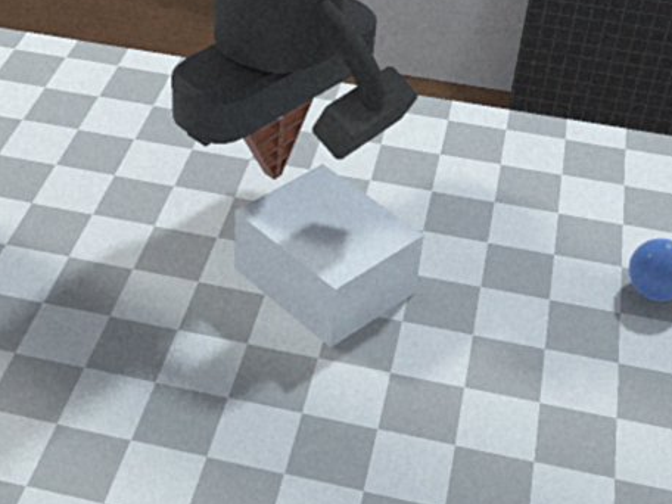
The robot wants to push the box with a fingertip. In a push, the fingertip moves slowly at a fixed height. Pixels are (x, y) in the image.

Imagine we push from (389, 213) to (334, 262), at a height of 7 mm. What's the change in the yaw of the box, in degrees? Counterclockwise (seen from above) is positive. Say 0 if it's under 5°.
0
